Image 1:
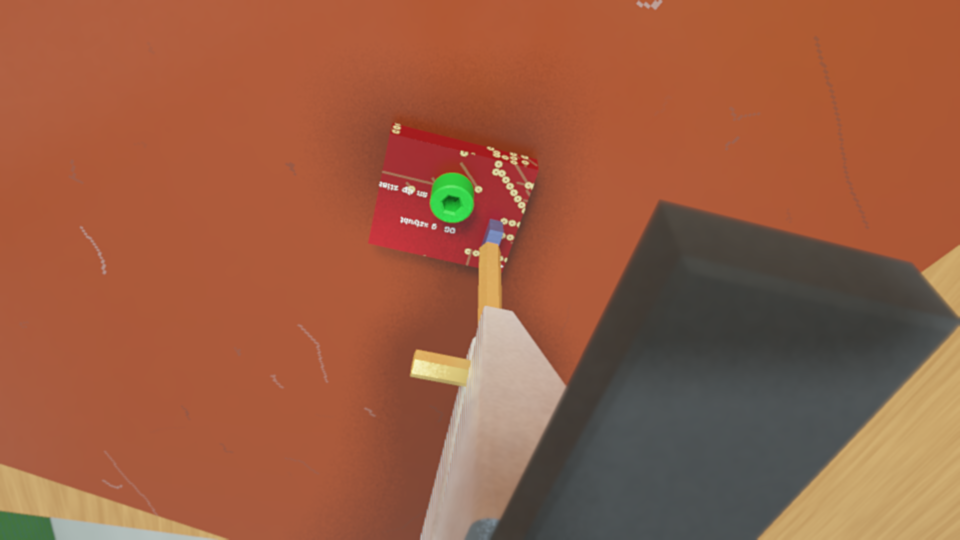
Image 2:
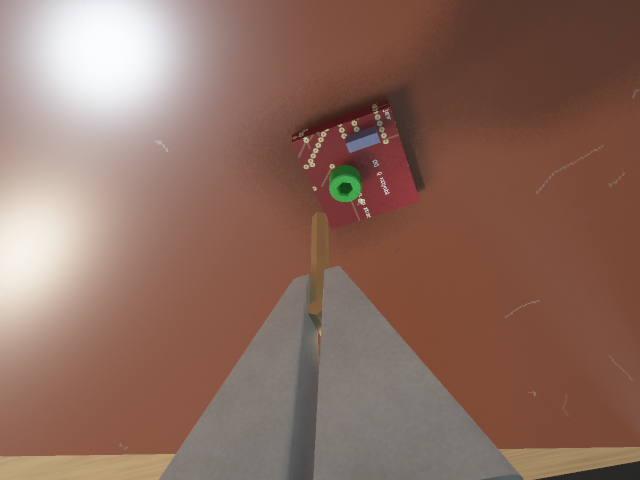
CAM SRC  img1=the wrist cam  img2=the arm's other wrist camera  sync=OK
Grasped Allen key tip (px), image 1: (490, 249)
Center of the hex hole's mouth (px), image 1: (451, 205)
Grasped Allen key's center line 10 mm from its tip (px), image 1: (490, 279)
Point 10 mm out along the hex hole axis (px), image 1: (449, 228)
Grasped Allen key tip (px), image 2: (320, 217)
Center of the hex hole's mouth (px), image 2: (345, 189)
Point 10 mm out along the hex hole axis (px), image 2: (347, 206)
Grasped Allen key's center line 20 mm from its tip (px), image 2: (320, 264)
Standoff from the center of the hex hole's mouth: 24 mm
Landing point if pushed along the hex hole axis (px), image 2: (320, 174)
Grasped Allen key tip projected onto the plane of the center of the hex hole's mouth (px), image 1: (490, 192)

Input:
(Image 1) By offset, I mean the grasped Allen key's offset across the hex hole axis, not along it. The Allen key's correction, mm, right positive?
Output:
-9 mm

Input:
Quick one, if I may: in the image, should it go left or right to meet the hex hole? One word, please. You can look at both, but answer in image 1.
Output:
left

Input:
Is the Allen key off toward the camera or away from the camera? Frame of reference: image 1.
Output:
toward the camera

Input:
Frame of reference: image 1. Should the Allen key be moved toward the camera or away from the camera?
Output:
away from the camera

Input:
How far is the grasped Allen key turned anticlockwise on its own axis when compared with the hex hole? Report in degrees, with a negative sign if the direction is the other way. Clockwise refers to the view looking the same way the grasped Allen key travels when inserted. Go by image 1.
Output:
0.0

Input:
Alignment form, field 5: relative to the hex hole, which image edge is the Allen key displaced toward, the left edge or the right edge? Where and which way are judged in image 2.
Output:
Left edge

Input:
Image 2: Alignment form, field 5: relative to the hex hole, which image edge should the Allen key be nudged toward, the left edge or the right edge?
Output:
Right edge

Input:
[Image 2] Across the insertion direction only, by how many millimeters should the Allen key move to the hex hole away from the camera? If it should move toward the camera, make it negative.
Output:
+6 mm

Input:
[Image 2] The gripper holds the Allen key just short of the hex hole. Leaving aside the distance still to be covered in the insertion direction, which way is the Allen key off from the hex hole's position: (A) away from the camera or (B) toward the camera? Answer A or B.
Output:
B
